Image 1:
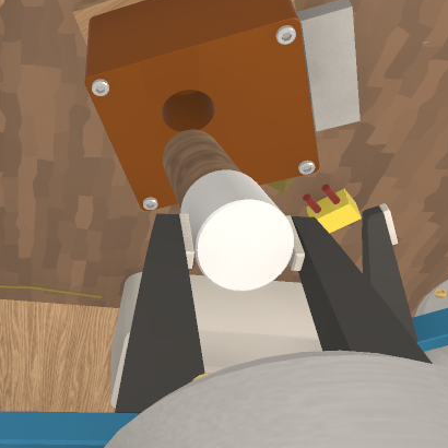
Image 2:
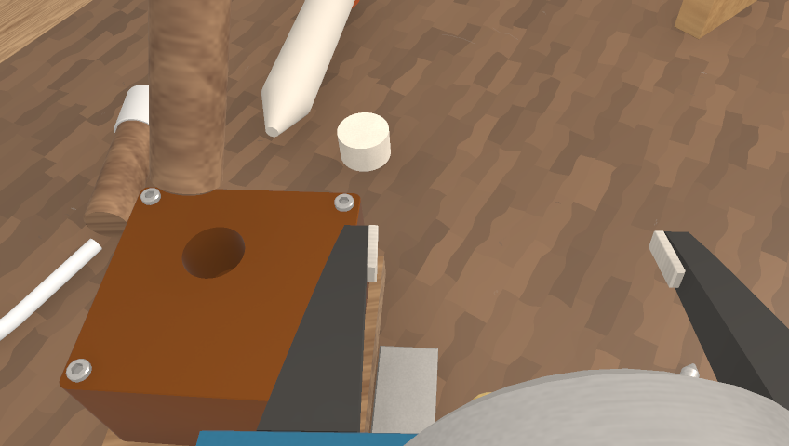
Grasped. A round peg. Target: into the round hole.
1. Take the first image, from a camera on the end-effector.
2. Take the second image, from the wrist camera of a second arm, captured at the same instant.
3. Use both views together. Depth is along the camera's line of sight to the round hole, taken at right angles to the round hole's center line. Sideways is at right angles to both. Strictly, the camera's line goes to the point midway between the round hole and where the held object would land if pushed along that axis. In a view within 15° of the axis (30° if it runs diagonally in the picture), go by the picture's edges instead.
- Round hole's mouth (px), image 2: [213, 252]
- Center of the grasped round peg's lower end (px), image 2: [186, 181]
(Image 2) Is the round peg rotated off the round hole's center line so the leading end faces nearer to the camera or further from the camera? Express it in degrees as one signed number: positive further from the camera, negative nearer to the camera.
-15
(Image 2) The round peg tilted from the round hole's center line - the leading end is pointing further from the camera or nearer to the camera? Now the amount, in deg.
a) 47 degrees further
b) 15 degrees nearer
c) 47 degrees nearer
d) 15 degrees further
b
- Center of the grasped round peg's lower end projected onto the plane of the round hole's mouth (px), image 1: [184, 104]
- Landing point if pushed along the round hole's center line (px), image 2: [215, 242]
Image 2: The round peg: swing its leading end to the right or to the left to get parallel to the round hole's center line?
Right
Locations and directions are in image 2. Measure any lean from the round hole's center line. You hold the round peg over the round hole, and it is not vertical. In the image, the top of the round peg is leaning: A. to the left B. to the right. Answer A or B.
B
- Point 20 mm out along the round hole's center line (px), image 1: [192, 144]
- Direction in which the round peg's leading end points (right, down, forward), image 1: [-0.04, -0.33, 0.94]
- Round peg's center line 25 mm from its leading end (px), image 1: [202, 176]
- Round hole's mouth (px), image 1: [188, 111]
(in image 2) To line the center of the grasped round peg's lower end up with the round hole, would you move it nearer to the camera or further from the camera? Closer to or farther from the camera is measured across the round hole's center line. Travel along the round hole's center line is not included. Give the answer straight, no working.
Nearer
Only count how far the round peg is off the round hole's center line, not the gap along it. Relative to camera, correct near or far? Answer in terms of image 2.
Near
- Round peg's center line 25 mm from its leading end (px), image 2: [188, 102]
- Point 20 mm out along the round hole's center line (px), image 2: [196, 215]
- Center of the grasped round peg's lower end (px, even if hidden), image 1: [191, 157]
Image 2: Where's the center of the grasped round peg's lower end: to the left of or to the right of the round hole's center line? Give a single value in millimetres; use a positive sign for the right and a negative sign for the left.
+1.9
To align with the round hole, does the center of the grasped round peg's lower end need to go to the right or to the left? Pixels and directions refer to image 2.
Left
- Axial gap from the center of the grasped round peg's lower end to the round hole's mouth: 31.7 mm
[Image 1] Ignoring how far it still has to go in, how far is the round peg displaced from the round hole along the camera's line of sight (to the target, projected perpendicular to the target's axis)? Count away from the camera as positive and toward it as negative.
-3.8 mm
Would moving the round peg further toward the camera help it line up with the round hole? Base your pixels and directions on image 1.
No
